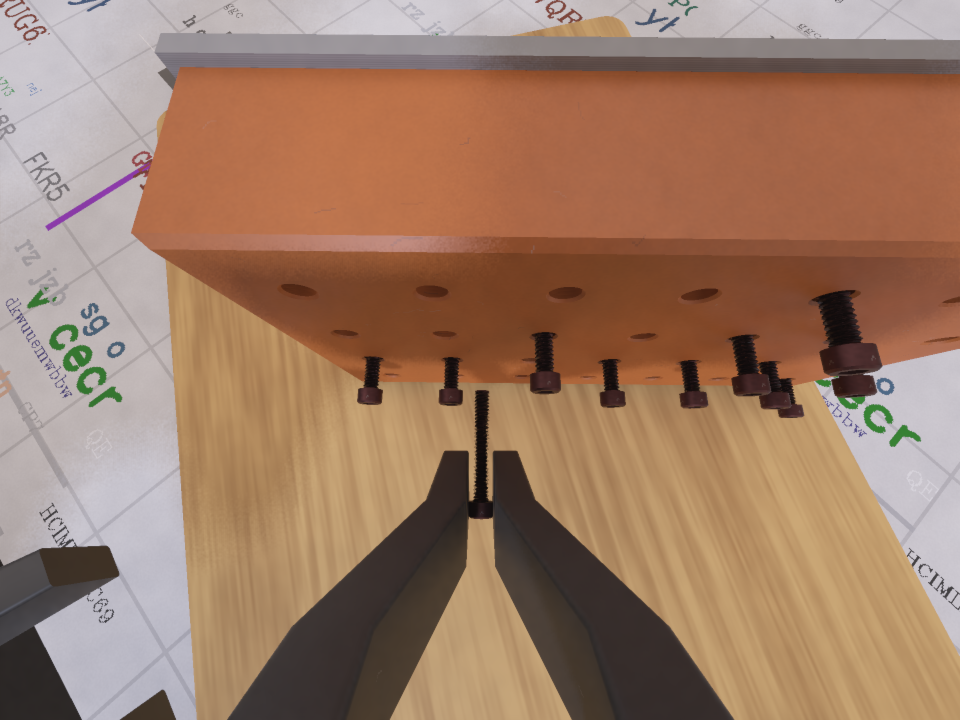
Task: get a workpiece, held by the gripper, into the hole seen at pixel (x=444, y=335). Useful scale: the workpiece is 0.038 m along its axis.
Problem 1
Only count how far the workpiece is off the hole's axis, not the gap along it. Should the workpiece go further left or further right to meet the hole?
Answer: left
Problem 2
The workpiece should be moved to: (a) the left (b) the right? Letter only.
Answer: a
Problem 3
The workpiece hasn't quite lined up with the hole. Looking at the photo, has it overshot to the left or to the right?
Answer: It has overshot to the right.
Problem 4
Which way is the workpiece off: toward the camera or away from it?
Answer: Away from the camera, 27.5 mm.
